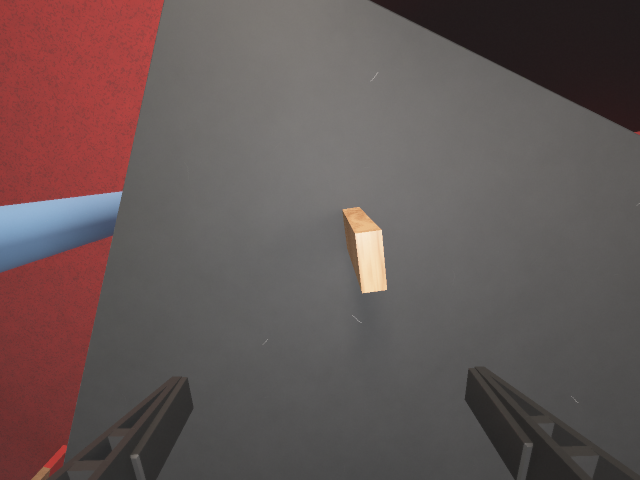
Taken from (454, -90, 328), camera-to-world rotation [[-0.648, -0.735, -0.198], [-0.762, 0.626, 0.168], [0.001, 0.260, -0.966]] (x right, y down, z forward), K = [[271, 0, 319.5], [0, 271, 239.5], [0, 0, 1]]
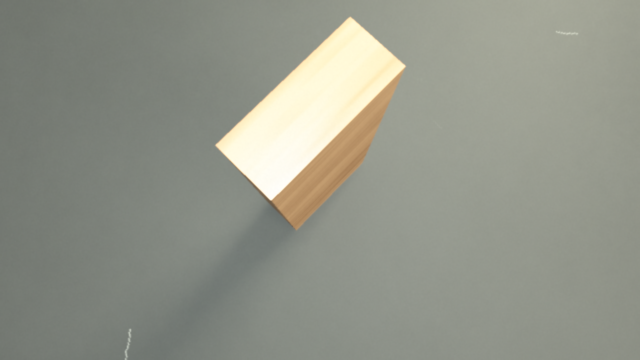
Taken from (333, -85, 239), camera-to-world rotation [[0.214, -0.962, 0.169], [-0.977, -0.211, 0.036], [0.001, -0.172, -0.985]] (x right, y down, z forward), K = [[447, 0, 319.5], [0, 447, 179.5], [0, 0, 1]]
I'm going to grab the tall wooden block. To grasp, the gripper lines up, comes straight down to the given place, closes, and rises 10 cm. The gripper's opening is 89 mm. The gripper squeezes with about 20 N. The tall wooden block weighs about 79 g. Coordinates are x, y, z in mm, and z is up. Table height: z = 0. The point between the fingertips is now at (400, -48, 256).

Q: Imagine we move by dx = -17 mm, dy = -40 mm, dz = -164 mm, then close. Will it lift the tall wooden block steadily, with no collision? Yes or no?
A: Yes

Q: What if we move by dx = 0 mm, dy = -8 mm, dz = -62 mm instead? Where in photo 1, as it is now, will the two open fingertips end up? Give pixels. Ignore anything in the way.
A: (254, 292) and (418, 286)

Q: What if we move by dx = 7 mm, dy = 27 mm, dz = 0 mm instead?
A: (121, 421) and (385, 413)

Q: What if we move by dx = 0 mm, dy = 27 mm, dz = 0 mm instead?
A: (138, 433) and (398, 425)

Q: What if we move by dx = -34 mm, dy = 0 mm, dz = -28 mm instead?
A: (275, 388) and (473, 381)
